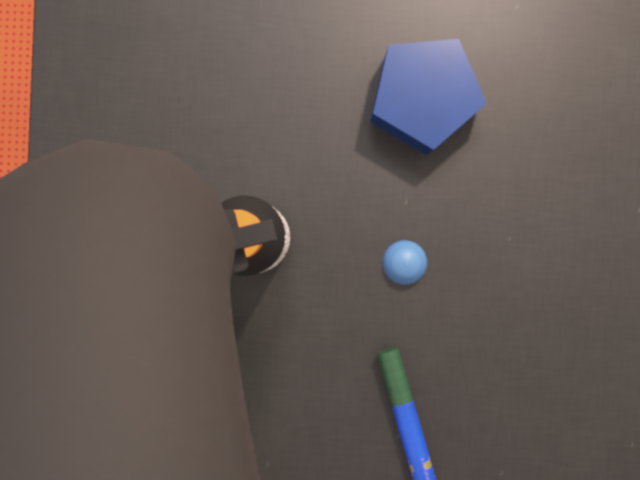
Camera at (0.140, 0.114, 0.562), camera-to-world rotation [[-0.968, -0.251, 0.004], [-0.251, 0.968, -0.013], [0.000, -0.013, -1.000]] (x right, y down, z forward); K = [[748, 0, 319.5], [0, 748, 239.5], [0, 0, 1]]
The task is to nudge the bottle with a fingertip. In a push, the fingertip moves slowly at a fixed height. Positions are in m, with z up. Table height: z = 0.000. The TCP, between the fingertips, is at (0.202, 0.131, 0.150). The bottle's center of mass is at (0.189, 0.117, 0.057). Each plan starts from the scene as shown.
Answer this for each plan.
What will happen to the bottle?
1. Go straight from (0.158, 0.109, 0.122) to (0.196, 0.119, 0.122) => It starts to tip over.
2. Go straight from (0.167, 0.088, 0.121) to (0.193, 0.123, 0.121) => It starts to tip over.
